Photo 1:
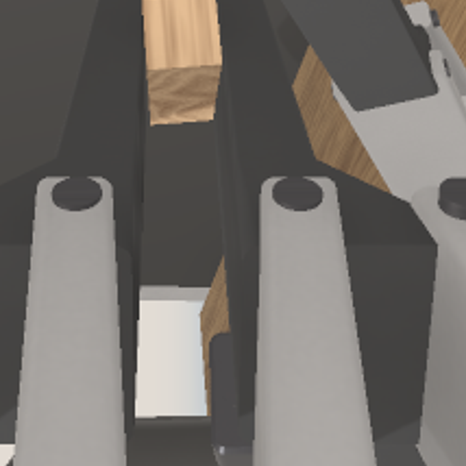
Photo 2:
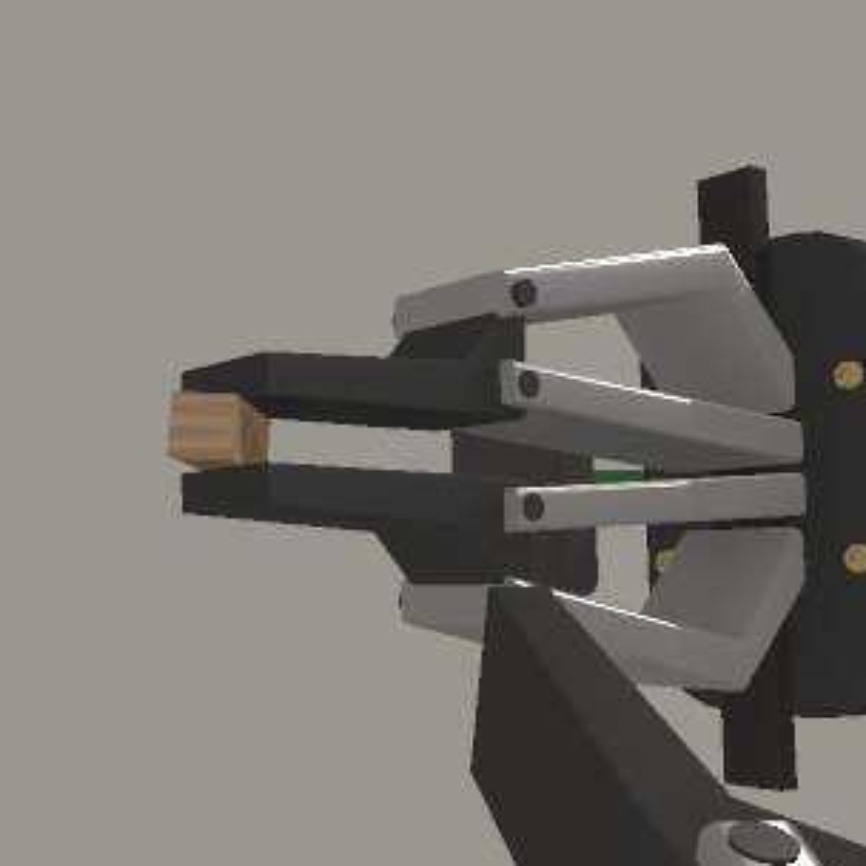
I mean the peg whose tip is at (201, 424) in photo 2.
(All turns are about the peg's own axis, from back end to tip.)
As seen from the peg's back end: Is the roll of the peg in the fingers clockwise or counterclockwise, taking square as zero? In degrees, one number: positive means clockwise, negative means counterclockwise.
-4

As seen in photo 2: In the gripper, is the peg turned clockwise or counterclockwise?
Clockwise

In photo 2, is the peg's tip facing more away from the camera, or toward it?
Toward
